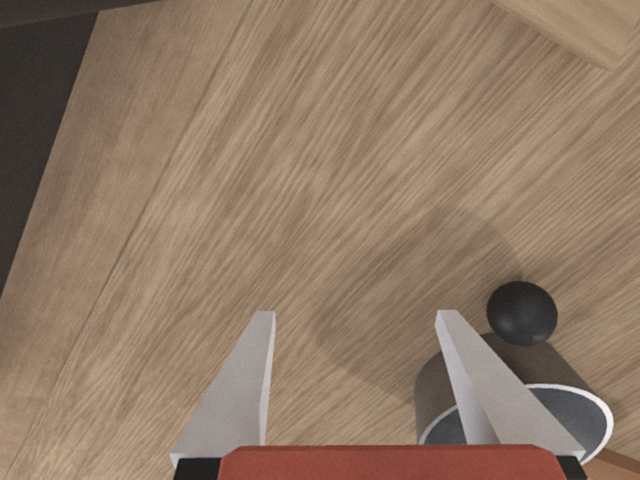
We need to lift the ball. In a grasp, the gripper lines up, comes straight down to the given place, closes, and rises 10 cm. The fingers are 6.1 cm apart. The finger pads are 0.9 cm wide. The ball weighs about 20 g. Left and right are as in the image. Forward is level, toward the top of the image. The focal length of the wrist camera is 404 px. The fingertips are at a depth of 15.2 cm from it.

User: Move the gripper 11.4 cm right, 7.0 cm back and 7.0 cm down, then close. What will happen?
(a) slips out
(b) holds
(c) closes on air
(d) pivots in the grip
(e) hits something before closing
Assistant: b

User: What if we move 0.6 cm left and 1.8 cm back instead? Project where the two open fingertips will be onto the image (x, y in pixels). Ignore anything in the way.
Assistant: [262, 351] and [414, 350]

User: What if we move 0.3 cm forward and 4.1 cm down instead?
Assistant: [282, 250] and [415, 249]

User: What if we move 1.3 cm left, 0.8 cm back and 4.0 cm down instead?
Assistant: [256, 270] and [385, 270]

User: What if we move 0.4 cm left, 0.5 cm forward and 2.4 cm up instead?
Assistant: [255, 360] and [445, 359]

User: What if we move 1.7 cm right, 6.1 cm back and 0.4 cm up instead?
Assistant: [319, 421] and [454, 421]

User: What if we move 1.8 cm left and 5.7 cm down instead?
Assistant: [249, 235] and [372, 235]

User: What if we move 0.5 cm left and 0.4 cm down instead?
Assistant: [263, 311] and [421, 310]

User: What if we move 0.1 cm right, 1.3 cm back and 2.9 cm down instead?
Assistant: [285, 292] and [419, 292]
